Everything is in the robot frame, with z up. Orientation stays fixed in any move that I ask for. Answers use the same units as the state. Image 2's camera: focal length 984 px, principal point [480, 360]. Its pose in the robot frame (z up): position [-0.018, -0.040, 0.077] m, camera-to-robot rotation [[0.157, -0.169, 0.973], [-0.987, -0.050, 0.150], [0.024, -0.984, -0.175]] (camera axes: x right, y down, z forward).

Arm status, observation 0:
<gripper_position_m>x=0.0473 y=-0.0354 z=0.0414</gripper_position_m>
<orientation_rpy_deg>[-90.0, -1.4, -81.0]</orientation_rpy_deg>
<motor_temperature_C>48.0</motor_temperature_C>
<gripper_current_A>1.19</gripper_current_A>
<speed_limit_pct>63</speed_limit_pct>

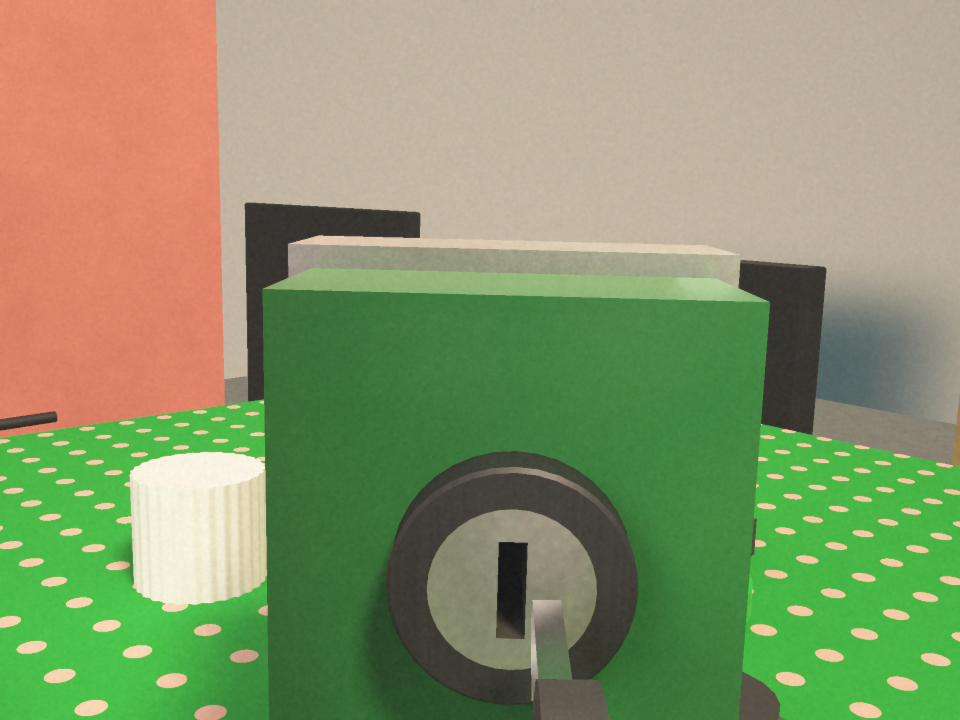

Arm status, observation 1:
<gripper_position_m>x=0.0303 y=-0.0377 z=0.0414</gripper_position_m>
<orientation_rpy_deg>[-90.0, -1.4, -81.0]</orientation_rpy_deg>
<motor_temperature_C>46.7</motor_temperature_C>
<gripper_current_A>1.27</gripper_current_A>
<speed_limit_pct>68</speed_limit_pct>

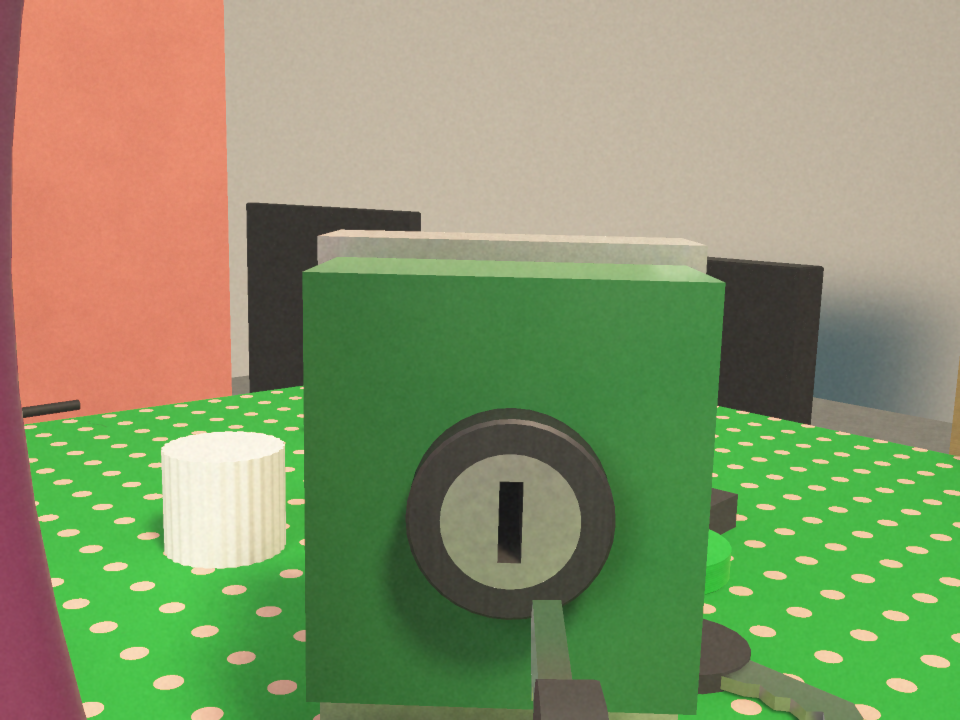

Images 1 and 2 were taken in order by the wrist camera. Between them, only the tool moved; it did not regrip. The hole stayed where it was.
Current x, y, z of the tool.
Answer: x=0.0303 y=-0.0377 z=0.0414
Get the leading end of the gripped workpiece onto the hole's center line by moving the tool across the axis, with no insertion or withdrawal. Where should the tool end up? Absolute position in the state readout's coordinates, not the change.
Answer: x=0.0299 y=-0.0351 z=0.0431
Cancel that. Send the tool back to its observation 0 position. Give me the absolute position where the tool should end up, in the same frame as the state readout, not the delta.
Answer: x=0.0473 y=-0.0354 z=0.0414
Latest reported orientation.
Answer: [-90.0, -1.4, -81.0]
